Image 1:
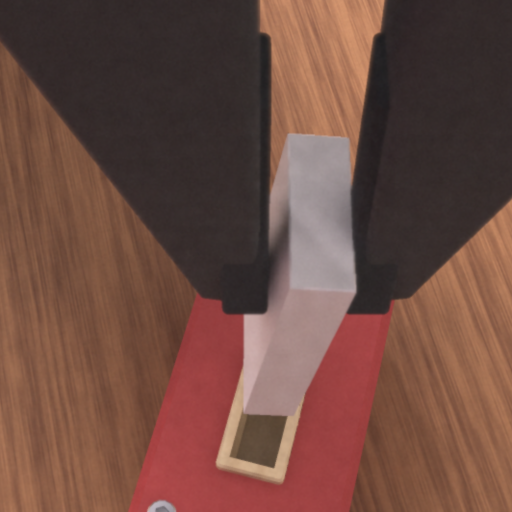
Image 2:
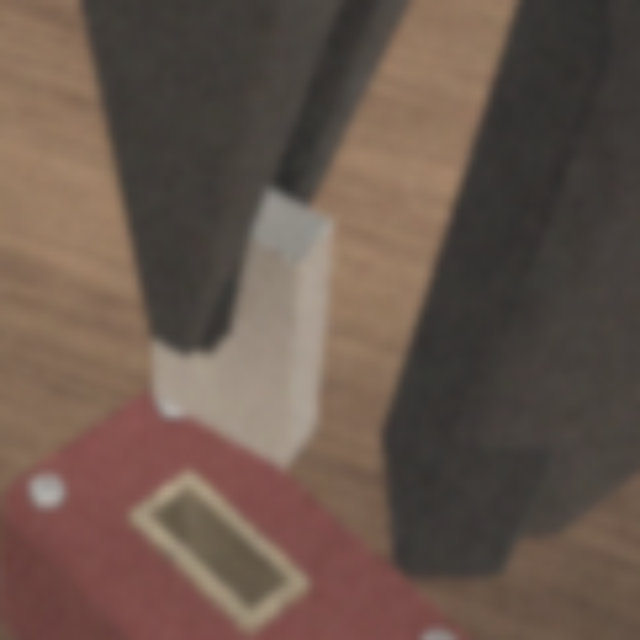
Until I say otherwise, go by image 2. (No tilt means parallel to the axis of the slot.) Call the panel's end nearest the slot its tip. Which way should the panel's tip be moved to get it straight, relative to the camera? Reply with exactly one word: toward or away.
toward
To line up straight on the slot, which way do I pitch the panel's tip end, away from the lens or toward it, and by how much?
Toward the lens, 4.3°
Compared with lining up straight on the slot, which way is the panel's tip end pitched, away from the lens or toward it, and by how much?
Away from the lens, 4.3°
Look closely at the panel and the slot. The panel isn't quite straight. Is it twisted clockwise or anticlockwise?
anticlockwise
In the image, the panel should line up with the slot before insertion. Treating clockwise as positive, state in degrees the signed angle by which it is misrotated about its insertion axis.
-14.3°
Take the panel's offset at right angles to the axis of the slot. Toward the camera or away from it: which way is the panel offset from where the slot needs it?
Away
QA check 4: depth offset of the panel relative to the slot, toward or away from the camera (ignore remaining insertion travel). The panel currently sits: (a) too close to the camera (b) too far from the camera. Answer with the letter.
b
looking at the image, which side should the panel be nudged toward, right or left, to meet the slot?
right
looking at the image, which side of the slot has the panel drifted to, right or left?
left
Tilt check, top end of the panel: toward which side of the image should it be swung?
Right
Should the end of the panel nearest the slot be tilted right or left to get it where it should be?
left
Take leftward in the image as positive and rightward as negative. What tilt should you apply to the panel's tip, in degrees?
3.6°
